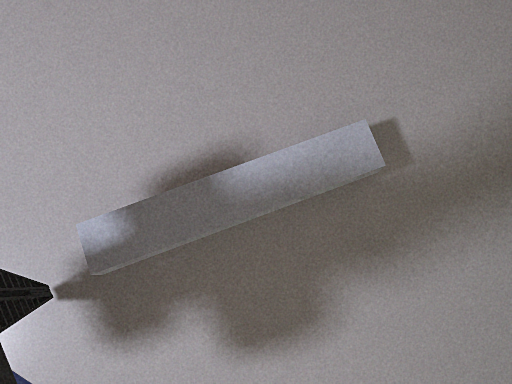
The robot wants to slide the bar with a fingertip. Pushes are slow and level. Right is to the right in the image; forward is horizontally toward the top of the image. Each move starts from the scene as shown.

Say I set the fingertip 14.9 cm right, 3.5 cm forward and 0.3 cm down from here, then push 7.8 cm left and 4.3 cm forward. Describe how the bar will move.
It slides, and turns clockwise by about 20° (seen from above).

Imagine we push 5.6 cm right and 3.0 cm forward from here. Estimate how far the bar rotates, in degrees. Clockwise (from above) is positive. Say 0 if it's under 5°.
0

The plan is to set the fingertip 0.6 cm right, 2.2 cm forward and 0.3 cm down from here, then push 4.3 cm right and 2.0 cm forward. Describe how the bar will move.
It slides along with almost no turn.

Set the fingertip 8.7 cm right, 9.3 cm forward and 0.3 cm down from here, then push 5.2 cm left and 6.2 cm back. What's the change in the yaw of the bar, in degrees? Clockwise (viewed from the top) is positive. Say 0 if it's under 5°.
-11

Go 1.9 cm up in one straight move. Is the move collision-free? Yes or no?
Yes

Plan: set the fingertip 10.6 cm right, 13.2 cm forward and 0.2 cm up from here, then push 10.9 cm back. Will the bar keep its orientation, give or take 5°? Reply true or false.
false
